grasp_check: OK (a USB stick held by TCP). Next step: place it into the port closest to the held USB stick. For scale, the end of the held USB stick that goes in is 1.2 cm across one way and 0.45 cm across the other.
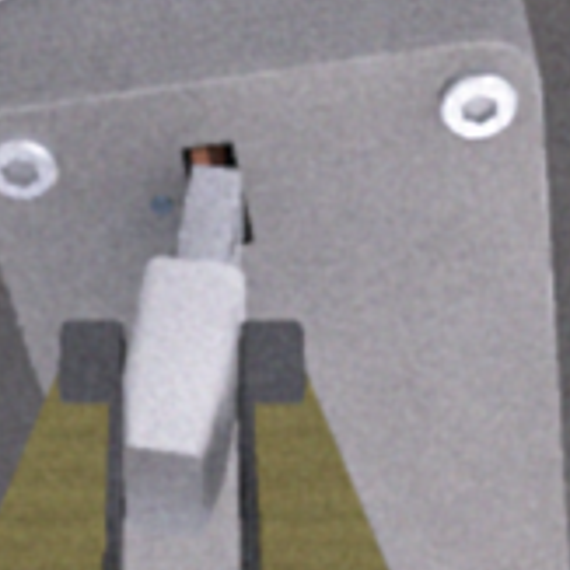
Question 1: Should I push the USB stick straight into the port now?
No. Swing the USB stick's back end 9° right and 12° to the near side, pivoting on its tip. Turn it 11° counterclockwise, as seen from its back end. Then push it straight in.
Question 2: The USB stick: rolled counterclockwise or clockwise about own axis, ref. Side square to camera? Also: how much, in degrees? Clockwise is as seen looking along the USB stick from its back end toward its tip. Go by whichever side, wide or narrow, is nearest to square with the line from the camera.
counterclockwise, 7°
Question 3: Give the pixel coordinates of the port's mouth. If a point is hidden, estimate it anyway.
(218, 196)
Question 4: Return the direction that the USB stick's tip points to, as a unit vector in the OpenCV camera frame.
[0.16, -0.81, 0.56]
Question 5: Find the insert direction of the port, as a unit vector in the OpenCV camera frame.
[0.01, -0.69, 0.72]
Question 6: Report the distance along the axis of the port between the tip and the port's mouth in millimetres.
2 mm
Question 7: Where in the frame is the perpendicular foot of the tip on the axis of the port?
(218, 208)
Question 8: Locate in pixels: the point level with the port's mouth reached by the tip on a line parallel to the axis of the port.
(218, 196)
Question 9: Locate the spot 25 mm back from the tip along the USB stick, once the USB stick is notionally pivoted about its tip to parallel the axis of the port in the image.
(219, 412)
